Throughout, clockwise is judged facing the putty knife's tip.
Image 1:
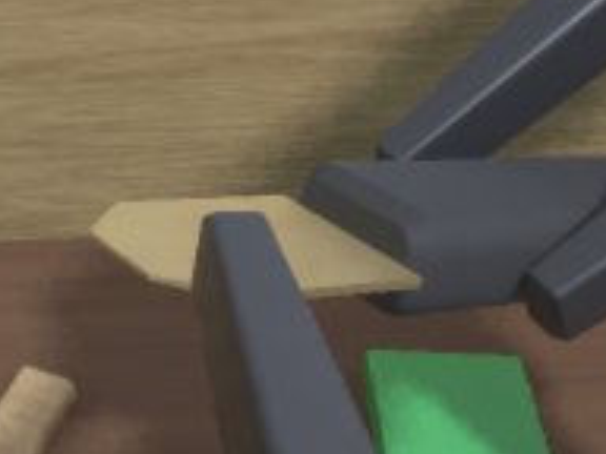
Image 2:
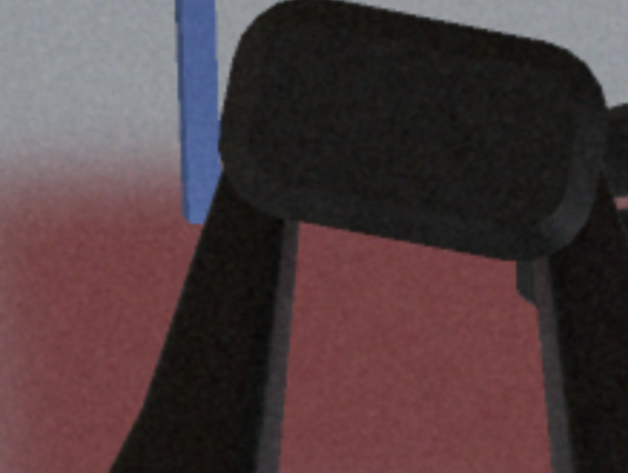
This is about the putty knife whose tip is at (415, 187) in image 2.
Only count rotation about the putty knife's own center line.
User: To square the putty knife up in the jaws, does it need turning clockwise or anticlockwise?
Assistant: Clockwise
